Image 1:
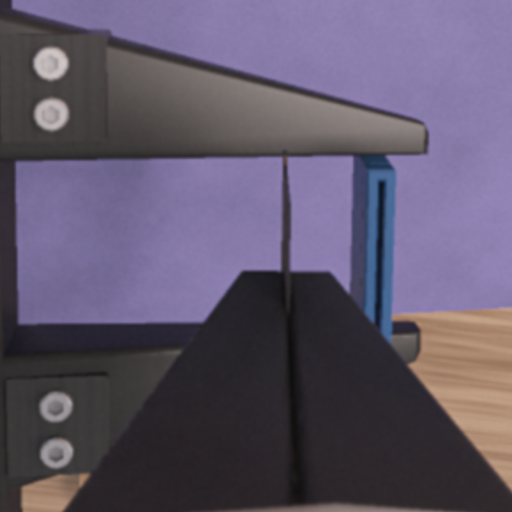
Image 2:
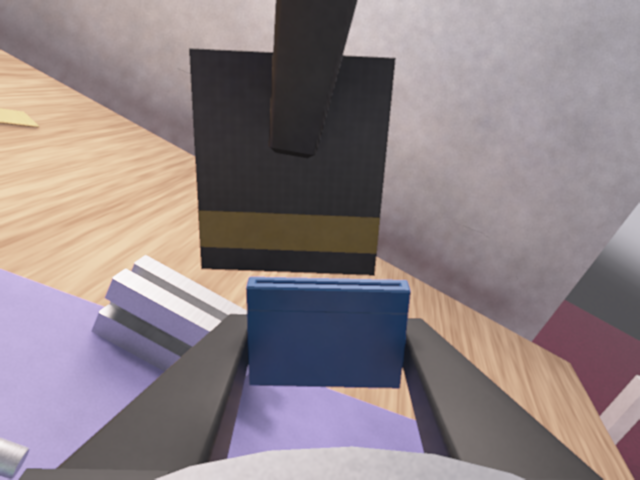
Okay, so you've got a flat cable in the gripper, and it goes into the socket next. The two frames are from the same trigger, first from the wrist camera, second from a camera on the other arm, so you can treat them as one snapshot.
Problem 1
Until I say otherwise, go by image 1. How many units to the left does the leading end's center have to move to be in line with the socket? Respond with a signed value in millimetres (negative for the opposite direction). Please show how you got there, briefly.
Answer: Leading end at (283, 241), socket at (379, 267)
Gap along the axis ≈ 10.5 mm
Pushed straight in, it lands at (282, 223)
Its miss has a component of 84.1 px to the left
Scale that way ≈ 6.22 px/mm
Offset = 84.1 / 6.22 = 13.5 mm
=> -13.5
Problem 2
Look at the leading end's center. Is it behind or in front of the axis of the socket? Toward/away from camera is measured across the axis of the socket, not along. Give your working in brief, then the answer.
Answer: Image 1: leading end at (283, 241), socket at (379, 267)
Image 2: leading end at (288, 271), socket at (328, 283)
Let g be the gap along the axis, d the offset away from image 1's camera, and s the offset to the right in image 1
s ≈ -13.5 mm
In image 1 it looks -8.5 mm out along the axis: 0.32 g + 0.94 d + 0.13 s = -8.5
In image 2 it looks 1.5 mm out along the axis: 0.88 g + 0.14 d + 0.46 s = 1.5
Solving: g = 10.5 mm, d = -10.7 mm
=> in front
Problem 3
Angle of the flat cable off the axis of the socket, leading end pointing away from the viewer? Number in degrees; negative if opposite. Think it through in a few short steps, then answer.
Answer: If it were straight, the flat cable would be seen about 16° from end-on
It's seen about 17° from end-on
Its rear end leans 17 - 16 = 1° away from the viewer, so its leading end points toward the viewer
=> -1
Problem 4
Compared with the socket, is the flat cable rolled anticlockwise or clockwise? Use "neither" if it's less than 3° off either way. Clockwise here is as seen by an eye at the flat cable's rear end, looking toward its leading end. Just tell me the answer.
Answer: neither
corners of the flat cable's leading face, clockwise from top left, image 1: (282, 153), (286, 153), (283, 327), (279, 327)
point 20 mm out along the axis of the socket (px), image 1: (396, 310)
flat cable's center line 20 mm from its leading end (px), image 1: (285, 287)
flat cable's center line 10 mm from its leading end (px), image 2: (289, 213)
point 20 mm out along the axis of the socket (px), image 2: (332, 185)
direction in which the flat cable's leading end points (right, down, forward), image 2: [-0.04, 0.91, 0.41]
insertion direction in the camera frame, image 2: [-0.03, 0.91, 0.41]
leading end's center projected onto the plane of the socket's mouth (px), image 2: (288, 327)
